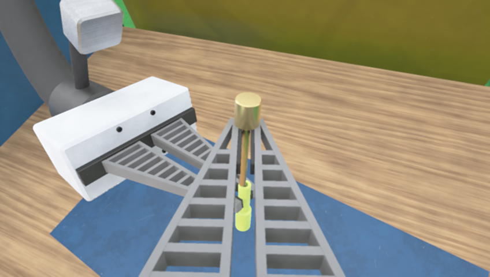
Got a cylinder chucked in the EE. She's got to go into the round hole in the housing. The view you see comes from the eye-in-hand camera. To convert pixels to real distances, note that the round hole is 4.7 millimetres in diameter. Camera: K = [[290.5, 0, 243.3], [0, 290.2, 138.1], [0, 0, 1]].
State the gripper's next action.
Shift the cylinder 2 mm right and 3 mm to the far side. Then guide it straight in.
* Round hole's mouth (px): (244, 184)
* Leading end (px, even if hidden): (242, 184)
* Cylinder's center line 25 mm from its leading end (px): (244, 155)
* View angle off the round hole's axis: 41°
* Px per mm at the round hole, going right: 1.5
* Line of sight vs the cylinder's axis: 42°
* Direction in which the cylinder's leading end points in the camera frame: [-0.05, 0.77, 0.63]
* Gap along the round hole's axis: 3 mm
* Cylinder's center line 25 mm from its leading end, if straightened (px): (243, 155)
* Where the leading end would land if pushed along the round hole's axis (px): (242, 187)
